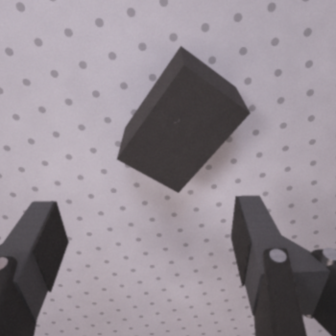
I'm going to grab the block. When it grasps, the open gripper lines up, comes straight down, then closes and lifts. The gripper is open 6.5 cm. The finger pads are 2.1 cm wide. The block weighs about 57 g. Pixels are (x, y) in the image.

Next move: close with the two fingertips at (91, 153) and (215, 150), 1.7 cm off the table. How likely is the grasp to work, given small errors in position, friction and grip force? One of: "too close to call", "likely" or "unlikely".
too close to call
